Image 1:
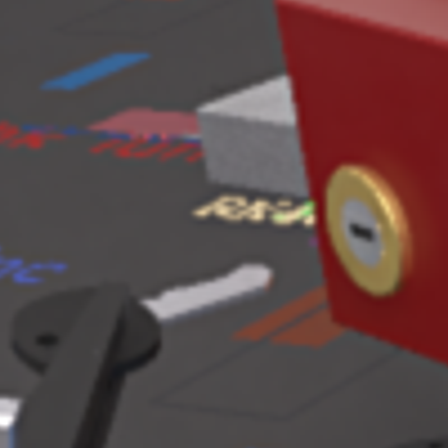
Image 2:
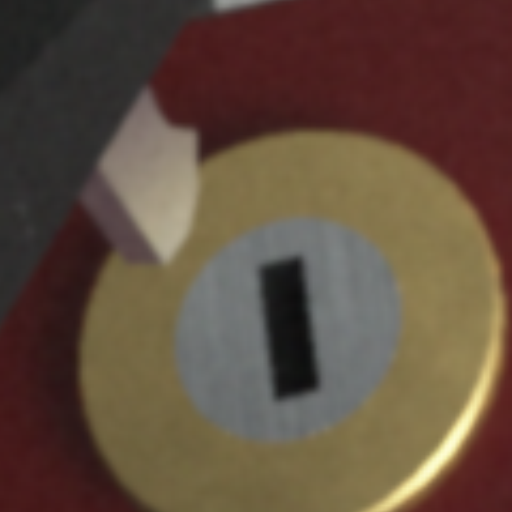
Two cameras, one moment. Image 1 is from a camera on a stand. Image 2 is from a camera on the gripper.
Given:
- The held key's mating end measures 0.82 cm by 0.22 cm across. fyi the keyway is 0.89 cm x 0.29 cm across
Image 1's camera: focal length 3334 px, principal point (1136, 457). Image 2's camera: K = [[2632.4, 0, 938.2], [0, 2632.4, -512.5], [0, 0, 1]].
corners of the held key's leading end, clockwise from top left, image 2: (159, 189), (198, 190), (188, 233), (150, 231)
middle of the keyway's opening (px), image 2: (288, 327)

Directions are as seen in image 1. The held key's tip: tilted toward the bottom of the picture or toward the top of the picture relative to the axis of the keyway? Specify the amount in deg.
0 degrees

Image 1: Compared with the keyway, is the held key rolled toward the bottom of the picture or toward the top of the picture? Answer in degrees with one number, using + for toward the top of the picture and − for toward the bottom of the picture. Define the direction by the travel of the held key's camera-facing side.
-18

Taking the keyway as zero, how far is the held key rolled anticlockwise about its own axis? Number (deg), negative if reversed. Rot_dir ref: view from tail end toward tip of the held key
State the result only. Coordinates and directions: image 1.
-18

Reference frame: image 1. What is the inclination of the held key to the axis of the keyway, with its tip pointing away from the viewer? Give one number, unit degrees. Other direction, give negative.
0

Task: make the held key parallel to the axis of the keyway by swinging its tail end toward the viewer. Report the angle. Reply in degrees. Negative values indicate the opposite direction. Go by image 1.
0
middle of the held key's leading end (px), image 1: (268, 274)
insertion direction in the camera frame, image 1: [0.71, -0.32, 0.63]
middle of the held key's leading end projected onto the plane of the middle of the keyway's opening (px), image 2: (255, 336)
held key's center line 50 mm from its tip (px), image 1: (36, 351)
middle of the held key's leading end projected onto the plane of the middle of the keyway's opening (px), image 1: (364, 242)
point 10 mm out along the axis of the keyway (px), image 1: (319, 246)

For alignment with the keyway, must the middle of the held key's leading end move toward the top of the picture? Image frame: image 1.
yes

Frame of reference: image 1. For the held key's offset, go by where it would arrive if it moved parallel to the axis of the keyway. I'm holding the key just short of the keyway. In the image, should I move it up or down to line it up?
up
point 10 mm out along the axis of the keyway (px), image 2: (256, 274)
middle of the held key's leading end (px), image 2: (174, 211)
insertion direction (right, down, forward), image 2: [-0.01, 0.58, 0.81]
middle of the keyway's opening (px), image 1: (362, 232)
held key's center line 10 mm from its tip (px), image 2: (131, 143)
